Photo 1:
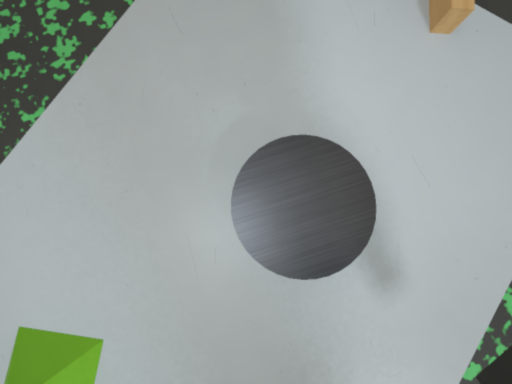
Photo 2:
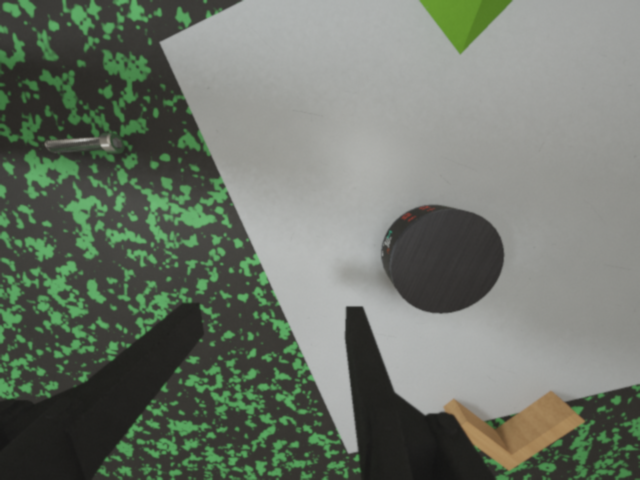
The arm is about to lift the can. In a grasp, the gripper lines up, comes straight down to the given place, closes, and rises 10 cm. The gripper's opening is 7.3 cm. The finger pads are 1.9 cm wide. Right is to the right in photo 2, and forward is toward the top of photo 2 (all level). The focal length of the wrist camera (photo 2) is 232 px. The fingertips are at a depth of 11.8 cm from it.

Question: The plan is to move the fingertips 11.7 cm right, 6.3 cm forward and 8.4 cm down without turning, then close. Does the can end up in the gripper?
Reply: No

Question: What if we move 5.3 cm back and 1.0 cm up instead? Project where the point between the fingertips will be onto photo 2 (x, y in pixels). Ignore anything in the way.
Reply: (274, 420)

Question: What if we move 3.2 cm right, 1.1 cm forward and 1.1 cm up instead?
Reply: (337, 314)

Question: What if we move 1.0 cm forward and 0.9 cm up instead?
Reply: (267, 313)

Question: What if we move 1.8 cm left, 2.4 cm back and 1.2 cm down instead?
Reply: (248, 343)
